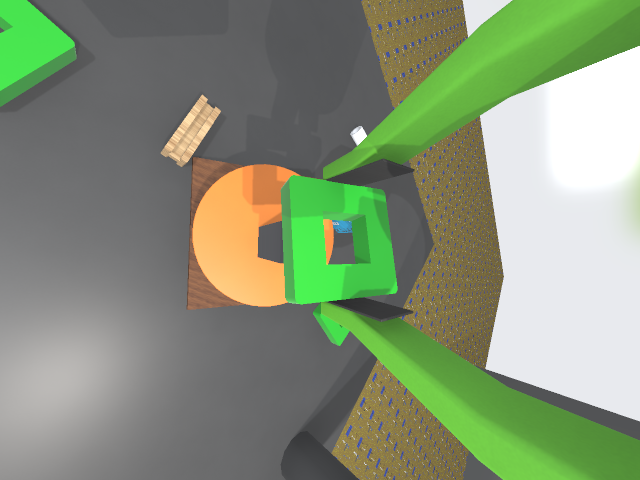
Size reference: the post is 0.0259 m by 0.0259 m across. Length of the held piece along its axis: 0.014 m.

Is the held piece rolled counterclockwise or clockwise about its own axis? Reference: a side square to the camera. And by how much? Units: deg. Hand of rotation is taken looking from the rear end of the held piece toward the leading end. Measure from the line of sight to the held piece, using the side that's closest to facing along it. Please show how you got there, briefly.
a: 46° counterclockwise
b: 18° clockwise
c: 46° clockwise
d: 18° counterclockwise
Across its leading end, its midline runs from (329, 192) to (338, 297)
Square to the camera, that would run from (315, 192) to (352, 293)
So it's rolled about 18° clockwise
Answer: b

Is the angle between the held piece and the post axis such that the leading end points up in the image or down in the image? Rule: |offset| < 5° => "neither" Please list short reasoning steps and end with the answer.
Leading end at (334, 242)
10 mm back along its center line: (343, 239)
If it were straight, that would be at (343, 242)
The difference has a component of 3.5 px up in the image
At about 1.85 px/mm, that's 3.5 / 1.85 = 1.9 mm
Its rear end leans asin(1.9 / 10) = 11° that way, so its leading end points down in the image
Answer: Down

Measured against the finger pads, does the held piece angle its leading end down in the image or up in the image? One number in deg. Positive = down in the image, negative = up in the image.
11

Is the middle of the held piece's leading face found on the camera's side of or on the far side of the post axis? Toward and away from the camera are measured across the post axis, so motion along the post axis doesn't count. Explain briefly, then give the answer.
Leading end at (334, 242), post at (300, 242)
Gap along the axis ≈ 21.1 mm
Pushed straight on, it lands at (317, 242)
Its miss has a component of 17.4 px away from the camera
Scale that way ≈ 1.4 px/mm
Offset = 17.4 / 1.4 = 12.4 mm
Answer: Far side

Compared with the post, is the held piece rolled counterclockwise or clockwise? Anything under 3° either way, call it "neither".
neither

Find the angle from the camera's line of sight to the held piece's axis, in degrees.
33

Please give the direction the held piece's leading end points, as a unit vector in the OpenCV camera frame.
[-0.46, 0.20, 0.87]
